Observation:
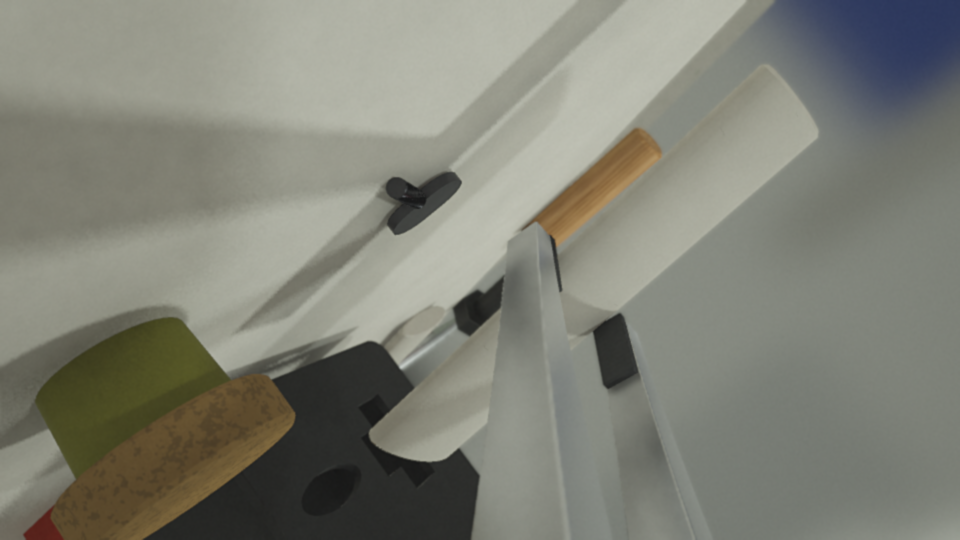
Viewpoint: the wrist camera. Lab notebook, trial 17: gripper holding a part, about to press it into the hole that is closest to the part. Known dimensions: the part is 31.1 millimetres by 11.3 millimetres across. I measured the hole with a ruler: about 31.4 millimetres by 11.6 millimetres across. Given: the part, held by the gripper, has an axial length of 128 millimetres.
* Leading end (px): [409, 444]
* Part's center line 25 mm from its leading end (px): [470, 390]
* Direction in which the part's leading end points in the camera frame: [-0.67, 0.66, 0.33]
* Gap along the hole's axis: 30 mm
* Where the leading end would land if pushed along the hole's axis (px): [336, 501]
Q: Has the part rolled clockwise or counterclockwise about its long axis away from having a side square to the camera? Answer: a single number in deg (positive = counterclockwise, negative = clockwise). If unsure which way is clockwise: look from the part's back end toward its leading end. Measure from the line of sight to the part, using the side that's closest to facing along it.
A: -33
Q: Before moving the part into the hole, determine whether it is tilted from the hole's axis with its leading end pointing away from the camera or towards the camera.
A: Away
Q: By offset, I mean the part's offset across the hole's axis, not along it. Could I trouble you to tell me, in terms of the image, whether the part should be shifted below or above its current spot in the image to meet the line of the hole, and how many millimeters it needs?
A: Above, 4 mm
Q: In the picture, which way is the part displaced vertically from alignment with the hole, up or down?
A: Down
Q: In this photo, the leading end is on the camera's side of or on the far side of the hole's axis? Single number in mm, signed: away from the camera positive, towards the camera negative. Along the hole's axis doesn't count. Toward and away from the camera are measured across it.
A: -2
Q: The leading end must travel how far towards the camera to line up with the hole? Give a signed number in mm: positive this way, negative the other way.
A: -2
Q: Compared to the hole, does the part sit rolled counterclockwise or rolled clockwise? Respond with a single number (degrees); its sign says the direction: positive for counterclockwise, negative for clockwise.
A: -32
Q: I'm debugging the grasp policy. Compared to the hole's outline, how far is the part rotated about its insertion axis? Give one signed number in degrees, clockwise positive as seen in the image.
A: 32°
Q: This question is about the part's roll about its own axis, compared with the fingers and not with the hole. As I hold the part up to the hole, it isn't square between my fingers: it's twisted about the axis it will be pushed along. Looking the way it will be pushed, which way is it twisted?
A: Counterclockwise
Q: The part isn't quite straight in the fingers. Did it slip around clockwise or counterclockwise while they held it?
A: It slipped around counterclockwise, 26 degrees.
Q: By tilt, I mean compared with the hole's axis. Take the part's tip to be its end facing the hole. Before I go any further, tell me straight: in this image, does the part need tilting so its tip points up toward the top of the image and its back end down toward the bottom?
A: Yes
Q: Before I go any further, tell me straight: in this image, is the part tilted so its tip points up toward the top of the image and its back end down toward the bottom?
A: No
